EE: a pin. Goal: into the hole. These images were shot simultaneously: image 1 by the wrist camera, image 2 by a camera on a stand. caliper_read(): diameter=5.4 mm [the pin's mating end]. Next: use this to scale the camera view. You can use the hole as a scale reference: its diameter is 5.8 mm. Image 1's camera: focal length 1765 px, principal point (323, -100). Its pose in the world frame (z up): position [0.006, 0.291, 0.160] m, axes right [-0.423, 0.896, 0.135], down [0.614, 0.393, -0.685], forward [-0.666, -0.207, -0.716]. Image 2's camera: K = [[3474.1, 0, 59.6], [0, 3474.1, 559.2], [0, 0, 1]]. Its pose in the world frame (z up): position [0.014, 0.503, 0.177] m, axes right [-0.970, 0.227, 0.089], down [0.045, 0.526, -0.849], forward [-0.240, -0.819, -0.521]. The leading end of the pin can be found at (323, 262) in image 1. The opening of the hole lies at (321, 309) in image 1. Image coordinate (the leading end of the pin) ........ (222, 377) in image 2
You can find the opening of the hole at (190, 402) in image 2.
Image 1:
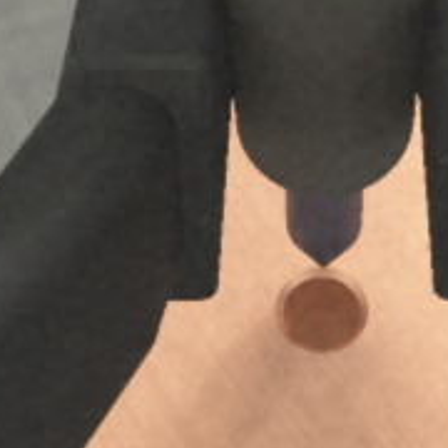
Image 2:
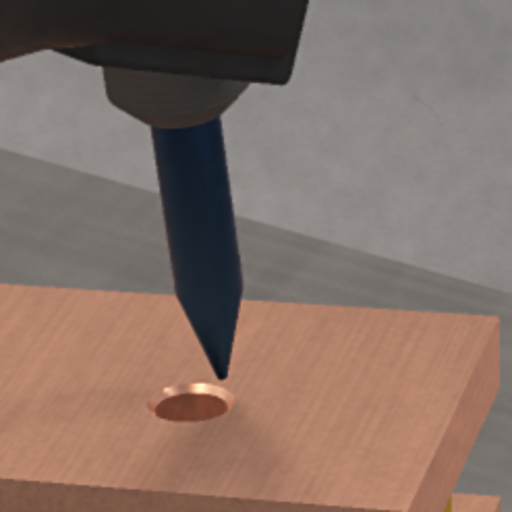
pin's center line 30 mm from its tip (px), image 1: (325, 82)
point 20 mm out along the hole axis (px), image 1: (320, 173)
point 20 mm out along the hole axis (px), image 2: (176, 164)
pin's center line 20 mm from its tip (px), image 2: (189, 149)
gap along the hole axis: 1.1 mm
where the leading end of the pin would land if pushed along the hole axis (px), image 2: (223, 389)
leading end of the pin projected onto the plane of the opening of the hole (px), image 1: (323, 269)

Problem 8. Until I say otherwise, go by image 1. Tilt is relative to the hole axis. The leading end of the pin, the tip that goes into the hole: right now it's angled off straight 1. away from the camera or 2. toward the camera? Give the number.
1

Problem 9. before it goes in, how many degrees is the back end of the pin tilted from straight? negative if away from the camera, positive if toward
+6°

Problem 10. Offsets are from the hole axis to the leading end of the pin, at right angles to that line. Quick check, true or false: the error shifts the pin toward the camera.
False

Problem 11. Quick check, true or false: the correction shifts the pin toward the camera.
True

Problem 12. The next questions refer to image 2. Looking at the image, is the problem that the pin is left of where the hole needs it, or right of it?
It's right of it.

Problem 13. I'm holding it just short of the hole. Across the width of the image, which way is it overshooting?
To the right.
